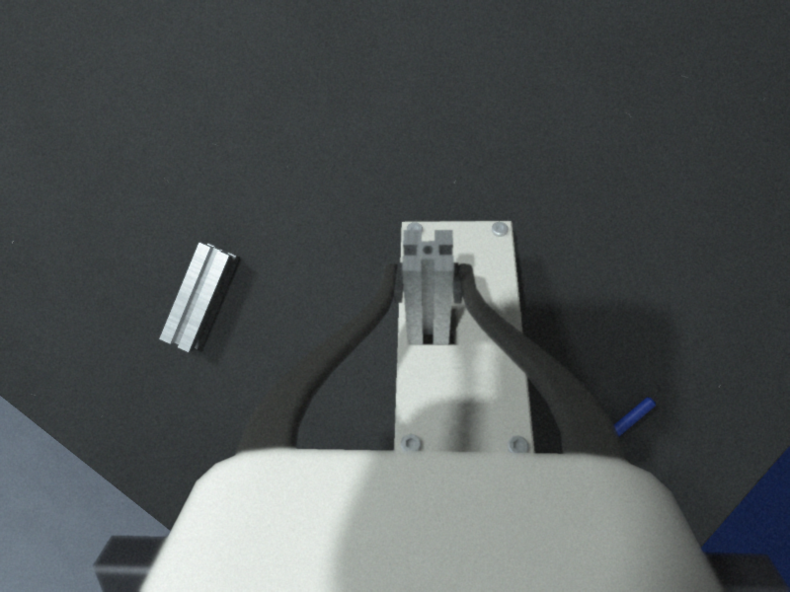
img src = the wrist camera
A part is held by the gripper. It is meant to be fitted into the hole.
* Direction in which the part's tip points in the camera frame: [0.05, 0.52, 0.85]
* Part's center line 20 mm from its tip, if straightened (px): x=427, y=299
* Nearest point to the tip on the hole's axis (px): x=435, y=325
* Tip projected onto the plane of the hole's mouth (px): x=427, y=326

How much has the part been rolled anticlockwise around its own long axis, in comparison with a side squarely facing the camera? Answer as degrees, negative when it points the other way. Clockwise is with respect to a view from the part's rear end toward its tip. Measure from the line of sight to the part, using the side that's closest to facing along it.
0
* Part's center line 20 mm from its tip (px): x=427, y=299

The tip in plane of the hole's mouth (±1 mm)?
Yes
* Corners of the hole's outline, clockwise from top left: x=415, y=307, x=455, y=307, x=456, y=343, x=415, y=343

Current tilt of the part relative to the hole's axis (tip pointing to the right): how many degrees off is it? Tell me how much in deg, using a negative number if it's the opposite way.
0
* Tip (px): x=427, y=326
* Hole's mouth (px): x=435, y=325

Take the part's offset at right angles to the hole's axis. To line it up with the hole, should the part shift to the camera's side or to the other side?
the other side

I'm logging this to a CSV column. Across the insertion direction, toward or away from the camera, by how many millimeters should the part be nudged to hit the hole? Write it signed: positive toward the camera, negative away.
-1
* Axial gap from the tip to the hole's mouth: 0 mm
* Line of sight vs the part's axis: 28°
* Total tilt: 0°
